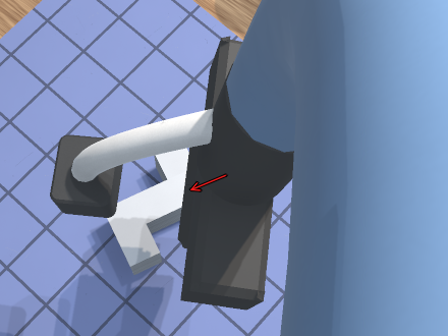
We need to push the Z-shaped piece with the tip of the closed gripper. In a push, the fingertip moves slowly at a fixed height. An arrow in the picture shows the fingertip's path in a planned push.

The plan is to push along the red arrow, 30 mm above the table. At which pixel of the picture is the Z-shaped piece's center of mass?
[157, 207]

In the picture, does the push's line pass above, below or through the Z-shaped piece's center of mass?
Through it

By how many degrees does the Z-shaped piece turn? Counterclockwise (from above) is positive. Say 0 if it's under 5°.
0
